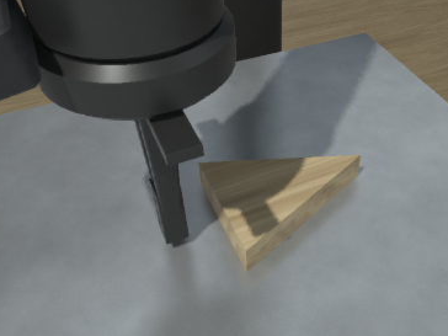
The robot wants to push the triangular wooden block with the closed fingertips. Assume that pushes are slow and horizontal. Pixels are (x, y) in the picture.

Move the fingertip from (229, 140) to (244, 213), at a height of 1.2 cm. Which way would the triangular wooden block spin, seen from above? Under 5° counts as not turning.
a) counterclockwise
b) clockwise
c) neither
a
